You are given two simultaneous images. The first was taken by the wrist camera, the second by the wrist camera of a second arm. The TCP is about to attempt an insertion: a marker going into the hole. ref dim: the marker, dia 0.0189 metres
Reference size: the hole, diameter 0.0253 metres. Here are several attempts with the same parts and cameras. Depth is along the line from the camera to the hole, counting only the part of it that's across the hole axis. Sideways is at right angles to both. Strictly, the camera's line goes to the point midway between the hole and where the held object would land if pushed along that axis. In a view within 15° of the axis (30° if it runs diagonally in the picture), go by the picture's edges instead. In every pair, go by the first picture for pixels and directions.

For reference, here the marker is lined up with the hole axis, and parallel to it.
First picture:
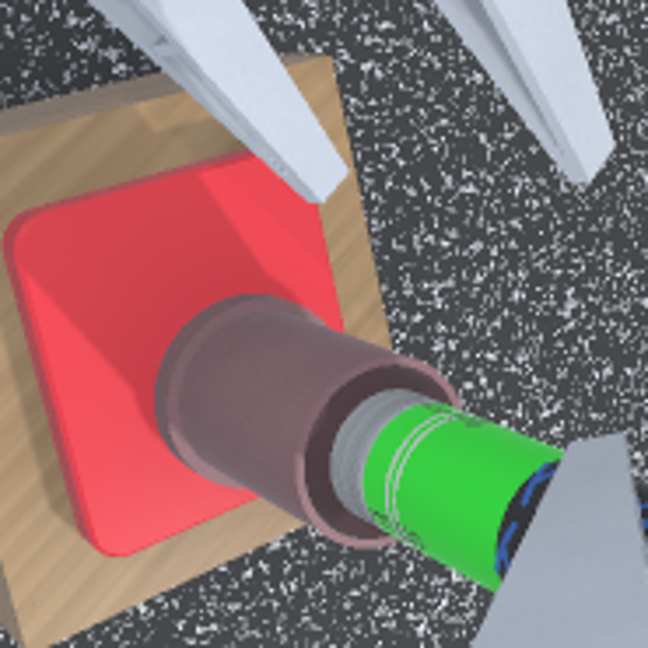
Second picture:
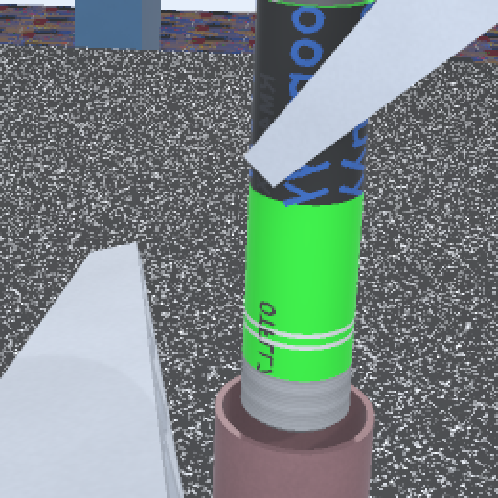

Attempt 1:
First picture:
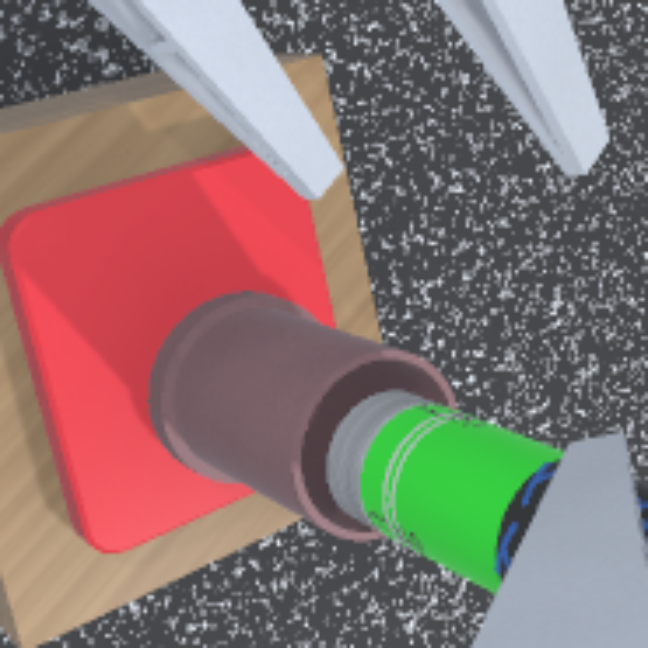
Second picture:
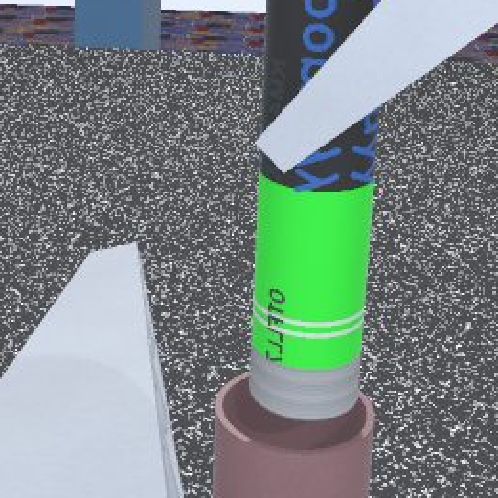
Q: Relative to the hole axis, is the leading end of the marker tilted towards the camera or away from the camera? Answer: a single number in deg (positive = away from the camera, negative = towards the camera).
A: 0
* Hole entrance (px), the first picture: (379, 445)
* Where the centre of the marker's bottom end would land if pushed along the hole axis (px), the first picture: (371, 449)

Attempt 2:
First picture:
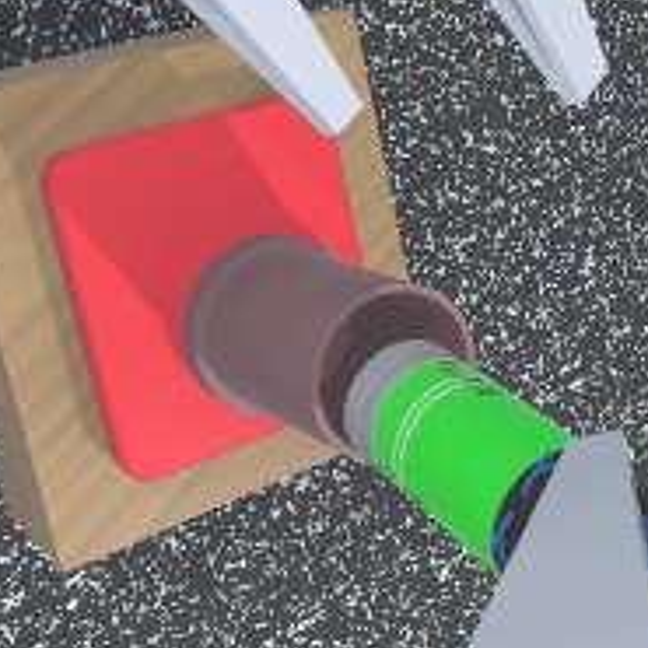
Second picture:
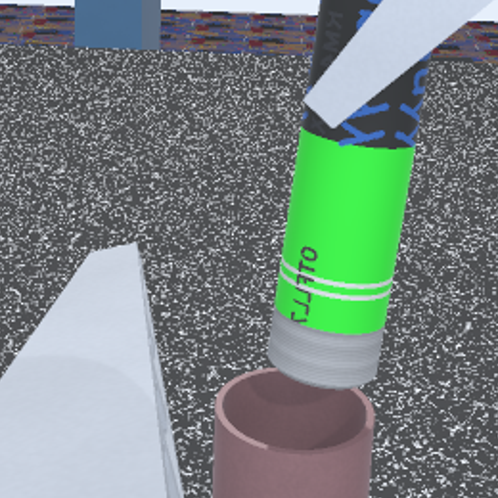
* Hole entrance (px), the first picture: (396, 374)
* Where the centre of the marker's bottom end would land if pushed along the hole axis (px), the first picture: (373, 387)
